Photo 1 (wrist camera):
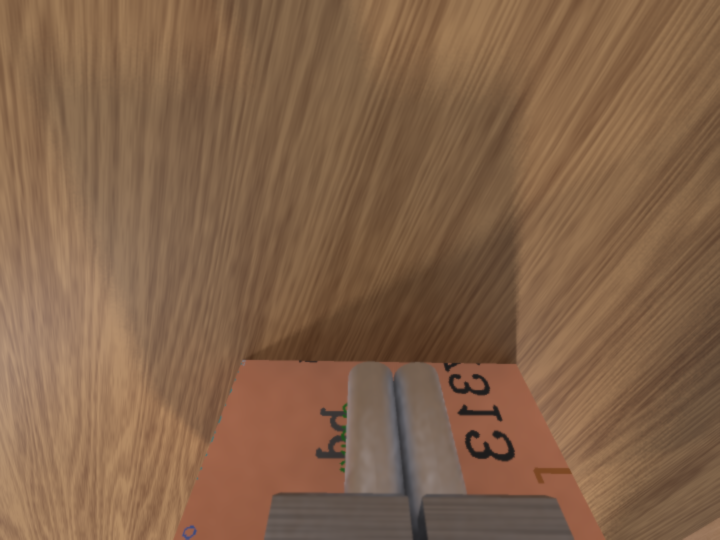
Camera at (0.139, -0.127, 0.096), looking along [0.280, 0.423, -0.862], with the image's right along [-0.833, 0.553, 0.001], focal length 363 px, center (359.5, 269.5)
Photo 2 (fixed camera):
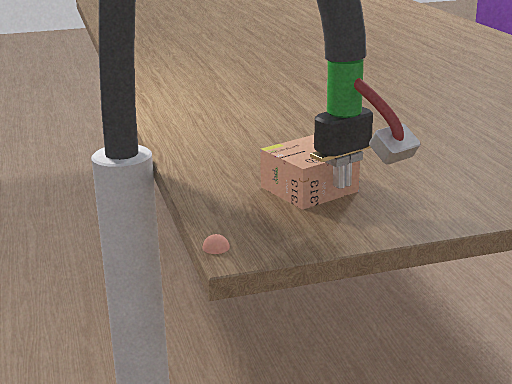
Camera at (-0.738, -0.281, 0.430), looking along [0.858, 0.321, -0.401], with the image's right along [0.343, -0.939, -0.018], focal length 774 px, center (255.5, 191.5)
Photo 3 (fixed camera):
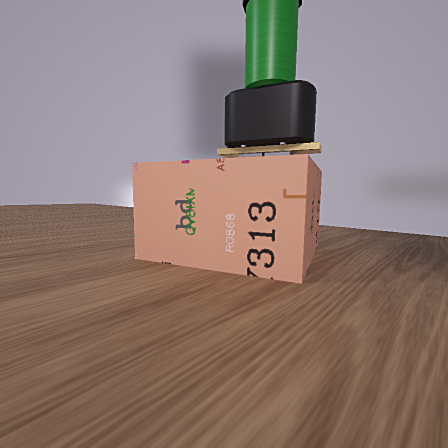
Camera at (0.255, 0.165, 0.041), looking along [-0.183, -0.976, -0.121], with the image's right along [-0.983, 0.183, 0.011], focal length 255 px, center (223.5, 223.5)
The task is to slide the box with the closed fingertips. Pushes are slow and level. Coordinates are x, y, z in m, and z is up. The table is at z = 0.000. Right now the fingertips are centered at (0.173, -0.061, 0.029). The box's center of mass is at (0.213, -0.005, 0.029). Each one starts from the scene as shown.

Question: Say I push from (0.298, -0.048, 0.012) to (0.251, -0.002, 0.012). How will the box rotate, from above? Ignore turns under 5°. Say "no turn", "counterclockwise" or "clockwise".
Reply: counterclockwise

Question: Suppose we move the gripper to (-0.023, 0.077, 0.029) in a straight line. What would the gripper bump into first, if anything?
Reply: Nothing

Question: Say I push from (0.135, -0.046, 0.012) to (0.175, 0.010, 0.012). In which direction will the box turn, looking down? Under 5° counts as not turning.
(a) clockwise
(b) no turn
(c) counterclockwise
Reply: a

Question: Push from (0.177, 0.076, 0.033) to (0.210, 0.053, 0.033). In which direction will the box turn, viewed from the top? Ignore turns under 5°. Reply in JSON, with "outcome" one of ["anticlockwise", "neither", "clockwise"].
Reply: {"outcome": "clockwise"}

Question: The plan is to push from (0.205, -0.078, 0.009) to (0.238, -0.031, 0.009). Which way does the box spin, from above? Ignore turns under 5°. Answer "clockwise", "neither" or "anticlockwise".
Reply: anticlockwise

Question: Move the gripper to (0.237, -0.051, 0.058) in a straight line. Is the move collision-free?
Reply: No.

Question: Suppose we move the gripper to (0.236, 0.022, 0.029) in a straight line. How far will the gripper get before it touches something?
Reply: About 0.013 m
